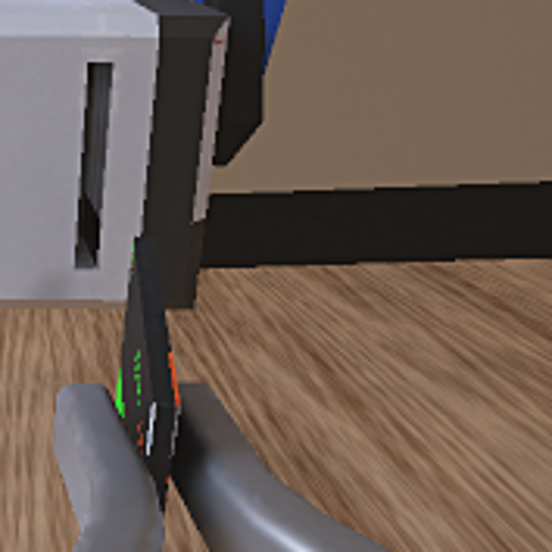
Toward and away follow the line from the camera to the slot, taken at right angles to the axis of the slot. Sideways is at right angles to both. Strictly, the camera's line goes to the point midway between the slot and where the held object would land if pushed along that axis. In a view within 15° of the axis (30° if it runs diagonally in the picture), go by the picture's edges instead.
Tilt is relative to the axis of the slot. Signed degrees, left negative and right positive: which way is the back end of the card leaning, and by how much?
-9°
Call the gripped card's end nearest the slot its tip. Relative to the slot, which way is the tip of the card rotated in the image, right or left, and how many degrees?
Right, 9 degrees
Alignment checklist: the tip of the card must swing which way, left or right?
left
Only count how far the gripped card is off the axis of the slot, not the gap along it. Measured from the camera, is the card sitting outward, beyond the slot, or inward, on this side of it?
Outward
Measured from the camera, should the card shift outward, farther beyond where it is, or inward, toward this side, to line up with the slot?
Inward
